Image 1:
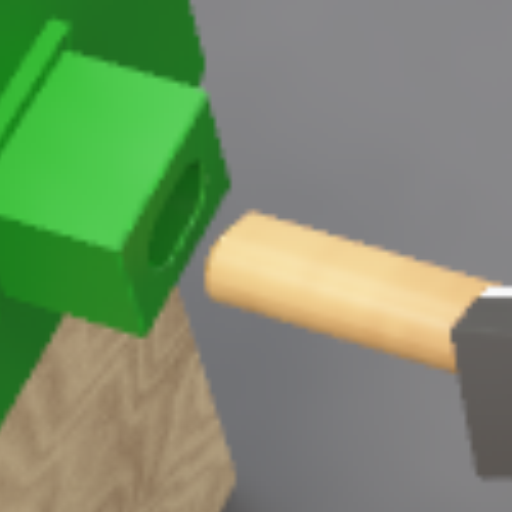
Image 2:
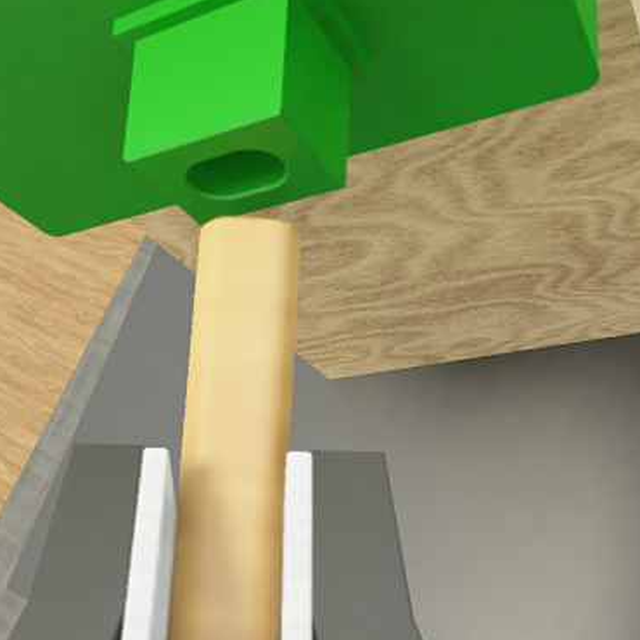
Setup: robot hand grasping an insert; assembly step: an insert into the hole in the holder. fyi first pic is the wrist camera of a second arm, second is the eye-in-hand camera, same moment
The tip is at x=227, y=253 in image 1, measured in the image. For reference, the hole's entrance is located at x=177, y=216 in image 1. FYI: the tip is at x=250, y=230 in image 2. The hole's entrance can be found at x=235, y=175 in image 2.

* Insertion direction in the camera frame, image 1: [-0.94, -0.27, 0.22]
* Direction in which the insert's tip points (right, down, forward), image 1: [-0.94, -0.27, 0.22]
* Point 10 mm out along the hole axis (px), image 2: x=230, y=252
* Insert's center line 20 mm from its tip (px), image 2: x=240, y=386
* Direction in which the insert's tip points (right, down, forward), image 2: [0.06, -0.96, 0.26]
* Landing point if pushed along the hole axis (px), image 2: x=253, y=194
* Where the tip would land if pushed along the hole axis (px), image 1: x=184, y=240

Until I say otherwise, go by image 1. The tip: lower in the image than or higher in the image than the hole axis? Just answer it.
Lower

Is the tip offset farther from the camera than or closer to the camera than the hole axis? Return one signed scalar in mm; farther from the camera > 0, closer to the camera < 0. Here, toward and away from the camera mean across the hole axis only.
3.7

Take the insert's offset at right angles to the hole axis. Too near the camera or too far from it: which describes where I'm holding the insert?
Too far from it.

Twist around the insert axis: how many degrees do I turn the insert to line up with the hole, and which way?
30°, counterclockwise
